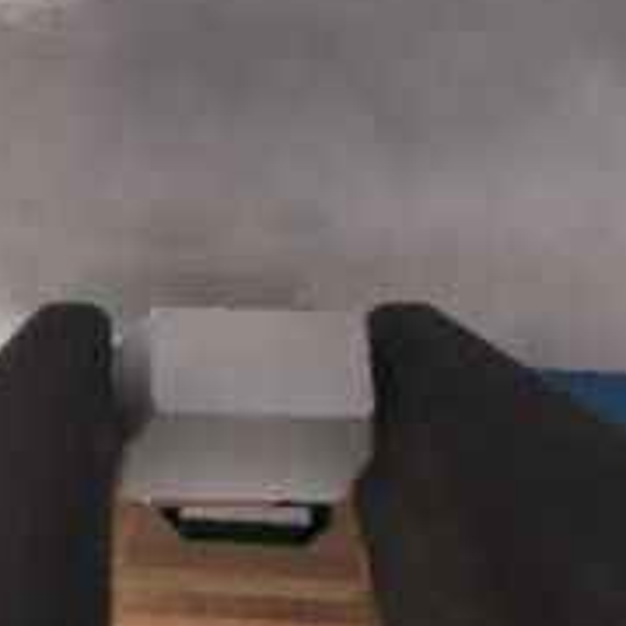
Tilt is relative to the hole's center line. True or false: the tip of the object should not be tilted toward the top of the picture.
False
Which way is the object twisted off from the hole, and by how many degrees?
Counterclockwise, 3°
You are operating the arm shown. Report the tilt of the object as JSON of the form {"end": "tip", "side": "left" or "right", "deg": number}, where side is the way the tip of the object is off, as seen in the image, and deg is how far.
{"end": "tip", "side": "left", "deg": 4}
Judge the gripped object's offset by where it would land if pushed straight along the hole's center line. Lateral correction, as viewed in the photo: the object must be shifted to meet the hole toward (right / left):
Right
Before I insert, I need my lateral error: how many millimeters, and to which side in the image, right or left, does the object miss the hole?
3.8 mm, left
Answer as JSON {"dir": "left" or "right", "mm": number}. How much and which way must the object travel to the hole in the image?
{"dir": "right", "mm": 3.8}
